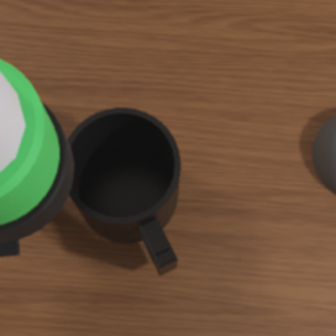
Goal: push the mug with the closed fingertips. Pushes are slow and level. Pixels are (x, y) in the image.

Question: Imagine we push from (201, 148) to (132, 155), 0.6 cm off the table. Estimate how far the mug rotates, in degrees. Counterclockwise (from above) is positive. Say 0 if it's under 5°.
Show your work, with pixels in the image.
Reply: In the image, it goes mostly left.
The center of mass is at (129, 190). Projected to the push's height, it's at (131, 199).
The push's line passes above the center of mass.
Pushing left, above the center of mass, turns it counterclockwise.
Answer: 22
